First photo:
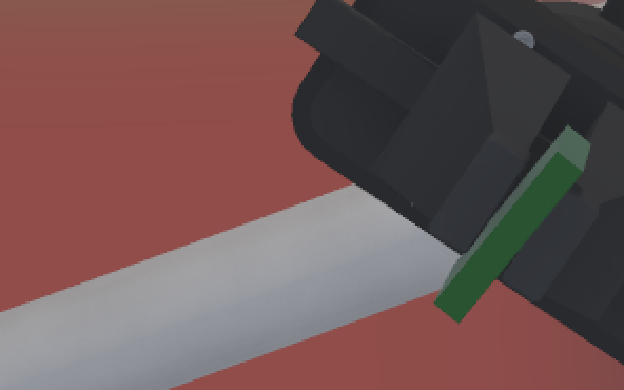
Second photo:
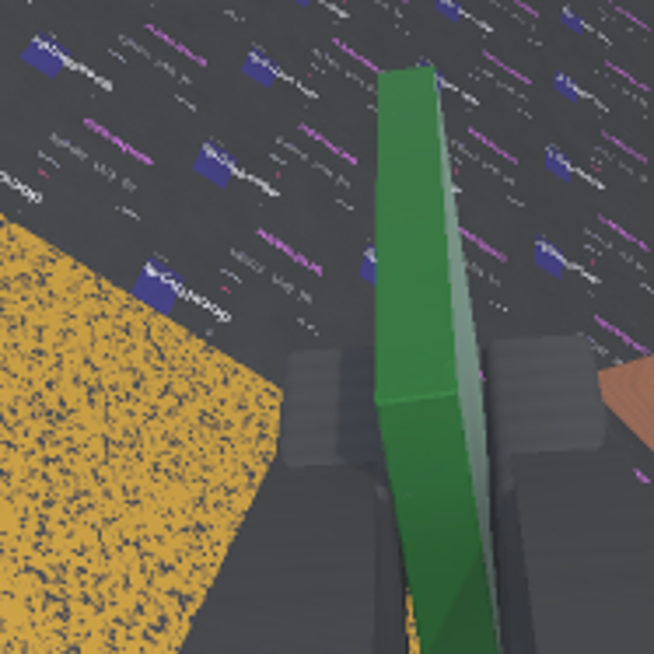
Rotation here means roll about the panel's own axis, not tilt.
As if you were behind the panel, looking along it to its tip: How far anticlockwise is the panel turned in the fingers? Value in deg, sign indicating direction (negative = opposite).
5

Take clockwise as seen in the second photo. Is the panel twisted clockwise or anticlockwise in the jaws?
anticlockwise

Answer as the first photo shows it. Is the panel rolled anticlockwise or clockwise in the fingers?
clockwise
